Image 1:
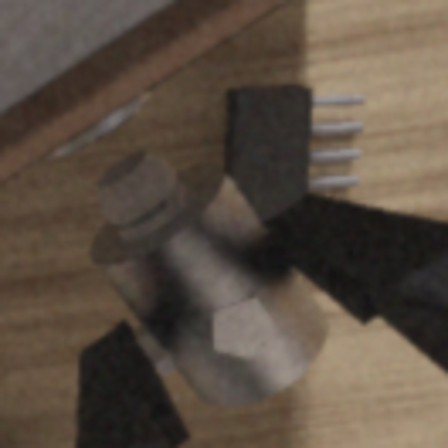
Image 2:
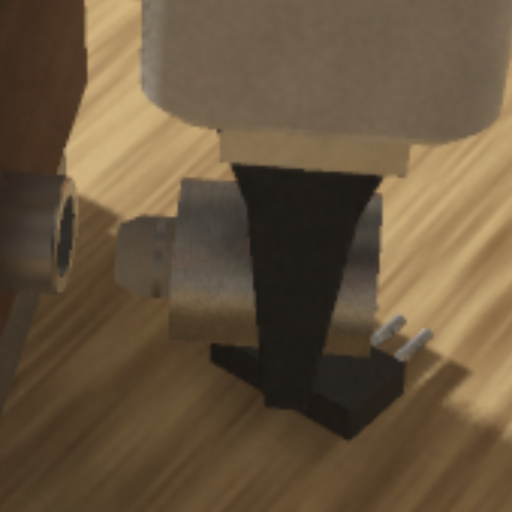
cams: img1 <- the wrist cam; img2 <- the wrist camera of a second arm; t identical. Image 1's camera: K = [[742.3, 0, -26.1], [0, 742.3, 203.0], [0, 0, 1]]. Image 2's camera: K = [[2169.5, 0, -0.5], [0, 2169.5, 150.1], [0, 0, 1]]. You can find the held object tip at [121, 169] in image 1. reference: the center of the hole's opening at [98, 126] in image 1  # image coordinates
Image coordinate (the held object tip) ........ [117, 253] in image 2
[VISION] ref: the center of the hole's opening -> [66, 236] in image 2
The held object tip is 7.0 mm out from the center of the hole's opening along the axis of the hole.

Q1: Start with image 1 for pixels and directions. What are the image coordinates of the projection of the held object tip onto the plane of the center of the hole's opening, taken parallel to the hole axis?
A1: [94, 125]
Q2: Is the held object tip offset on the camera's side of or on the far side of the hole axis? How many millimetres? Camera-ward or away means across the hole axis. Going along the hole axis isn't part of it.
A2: 2 mm to the far side
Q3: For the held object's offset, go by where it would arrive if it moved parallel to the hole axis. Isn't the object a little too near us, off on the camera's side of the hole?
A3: No
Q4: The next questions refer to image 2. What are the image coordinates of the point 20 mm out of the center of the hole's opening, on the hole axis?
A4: [215, 252]
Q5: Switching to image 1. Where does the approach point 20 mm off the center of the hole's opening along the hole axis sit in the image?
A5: [174, 248]
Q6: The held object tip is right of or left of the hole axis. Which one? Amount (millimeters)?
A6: 0 mm
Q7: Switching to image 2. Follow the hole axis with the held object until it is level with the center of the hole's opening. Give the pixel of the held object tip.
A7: [66, 247]
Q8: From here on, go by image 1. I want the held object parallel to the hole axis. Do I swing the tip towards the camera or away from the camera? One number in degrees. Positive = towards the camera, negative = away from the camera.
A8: -2
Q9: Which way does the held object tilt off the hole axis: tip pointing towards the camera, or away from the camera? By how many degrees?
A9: 2° towards
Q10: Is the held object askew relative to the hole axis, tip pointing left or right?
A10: left
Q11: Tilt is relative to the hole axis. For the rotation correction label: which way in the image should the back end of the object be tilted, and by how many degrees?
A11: Left, 4°
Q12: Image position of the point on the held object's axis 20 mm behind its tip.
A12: [202, 278]
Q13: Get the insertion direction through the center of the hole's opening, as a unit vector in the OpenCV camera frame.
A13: [-0.55, -0.81, -0.18]
